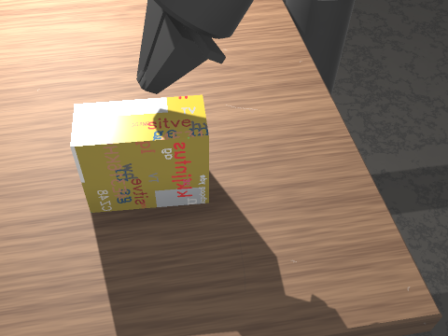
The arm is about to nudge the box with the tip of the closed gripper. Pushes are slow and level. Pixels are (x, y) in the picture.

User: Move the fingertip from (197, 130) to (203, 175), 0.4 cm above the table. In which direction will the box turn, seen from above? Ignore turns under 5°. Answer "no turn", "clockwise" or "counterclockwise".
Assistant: clockwise
